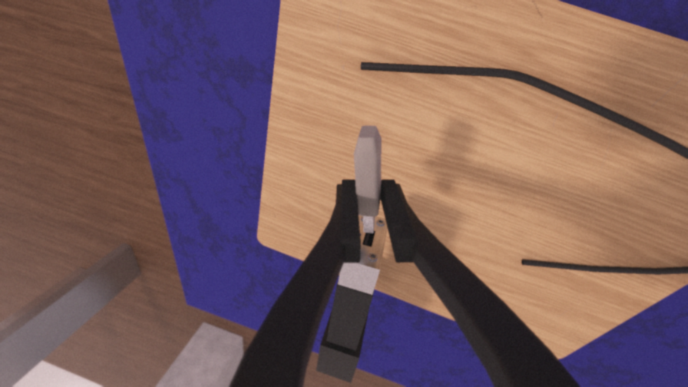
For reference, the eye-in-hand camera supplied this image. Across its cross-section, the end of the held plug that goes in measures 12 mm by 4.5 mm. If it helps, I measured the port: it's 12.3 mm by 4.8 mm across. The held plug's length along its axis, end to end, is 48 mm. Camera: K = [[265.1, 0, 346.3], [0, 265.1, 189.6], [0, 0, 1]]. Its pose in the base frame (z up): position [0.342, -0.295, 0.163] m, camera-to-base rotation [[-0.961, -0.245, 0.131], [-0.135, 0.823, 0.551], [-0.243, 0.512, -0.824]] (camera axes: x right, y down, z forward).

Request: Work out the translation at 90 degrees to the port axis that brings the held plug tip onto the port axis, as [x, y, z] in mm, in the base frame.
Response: [-1.2, 0.0, -2.0]
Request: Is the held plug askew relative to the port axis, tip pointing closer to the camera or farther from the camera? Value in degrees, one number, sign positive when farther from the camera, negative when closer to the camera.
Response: 7
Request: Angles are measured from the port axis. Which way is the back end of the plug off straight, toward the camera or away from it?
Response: Toward the camera, by 7°.
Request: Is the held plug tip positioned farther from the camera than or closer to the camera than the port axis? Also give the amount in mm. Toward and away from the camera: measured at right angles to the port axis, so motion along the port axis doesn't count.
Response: Closer, 2.0 mm
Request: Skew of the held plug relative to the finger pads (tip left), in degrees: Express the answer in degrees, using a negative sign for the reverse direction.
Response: -4
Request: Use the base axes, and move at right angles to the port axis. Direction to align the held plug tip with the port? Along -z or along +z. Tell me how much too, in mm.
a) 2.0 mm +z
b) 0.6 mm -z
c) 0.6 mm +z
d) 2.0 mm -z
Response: d
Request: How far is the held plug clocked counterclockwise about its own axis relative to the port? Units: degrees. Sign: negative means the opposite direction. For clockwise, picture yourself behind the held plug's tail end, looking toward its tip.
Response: 4
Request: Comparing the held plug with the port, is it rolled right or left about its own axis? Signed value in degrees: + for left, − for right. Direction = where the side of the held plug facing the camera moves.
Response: -4
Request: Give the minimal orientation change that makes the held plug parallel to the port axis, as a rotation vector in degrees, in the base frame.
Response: [7, 0, -10]
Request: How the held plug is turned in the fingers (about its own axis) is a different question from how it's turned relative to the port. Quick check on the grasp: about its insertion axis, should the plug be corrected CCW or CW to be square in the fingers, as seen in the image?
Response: CCW
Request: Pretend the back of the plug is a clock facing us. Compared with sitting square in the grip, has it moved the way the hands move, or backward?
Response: It has moved the way the hands move, 11°.
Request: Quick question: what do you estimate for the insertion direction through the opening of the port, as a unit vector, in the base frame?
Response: [0.00, 1.00, 0.00]
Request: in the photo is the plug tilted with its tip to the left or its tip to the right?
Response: right
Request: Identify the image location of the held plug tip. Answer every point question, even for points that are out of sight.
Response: [369, 223]
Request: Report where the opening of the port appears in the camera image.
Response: [369, 237]
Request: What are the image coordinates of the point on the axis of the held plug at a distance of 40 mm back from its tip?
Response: [368, 150]
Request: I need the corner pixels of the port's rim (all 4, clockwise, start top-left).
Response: [366, 228], [375, 231], [371, 247], [362, 244]
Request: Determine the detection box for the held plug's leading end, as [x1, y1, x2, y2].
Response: [363, 214, 375, 233]
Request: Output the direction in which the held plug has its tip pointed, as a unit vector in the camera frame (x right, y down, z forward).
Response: [0.07, 0.78, 0.62]
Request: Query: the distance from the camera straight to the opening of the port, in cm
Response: 13.7 cm
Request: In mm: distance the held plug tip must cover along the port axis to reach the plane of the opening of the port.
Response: 10.5 mm
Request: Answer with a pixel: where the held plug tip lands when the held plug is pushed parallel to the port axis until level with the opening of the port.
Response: [366, 239]
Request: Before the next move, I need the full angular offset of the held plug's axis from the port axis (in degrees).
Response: 13 degrees
